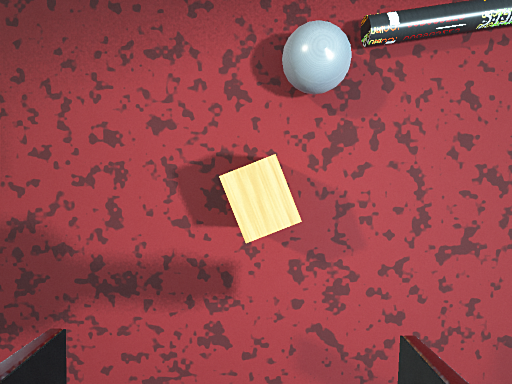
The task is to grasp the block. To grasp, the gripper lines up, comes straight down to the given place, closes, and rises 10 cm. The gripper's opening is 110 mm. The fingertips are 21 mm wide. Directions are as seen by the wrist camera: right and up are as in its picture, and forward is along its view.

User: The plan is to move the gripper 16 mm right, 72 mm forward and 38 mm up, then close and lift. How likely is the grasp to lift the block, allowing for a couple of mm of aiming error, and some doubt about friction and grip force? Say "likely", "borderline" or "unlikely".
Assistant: borderline

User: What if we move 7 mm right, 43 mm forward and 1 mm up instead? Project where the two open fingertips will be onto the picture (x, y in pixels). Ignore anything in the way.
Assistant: (136, 307) and (371, 311)

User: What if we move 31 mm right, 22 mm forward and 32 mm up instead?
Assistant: (176, 249) and (451, 255)

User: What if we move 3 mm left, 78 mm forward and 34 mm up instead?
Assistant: (142, 229) and (332, 233)

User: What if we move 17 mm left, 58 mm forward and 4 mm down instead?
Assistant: (99, 307) and (314, 311)
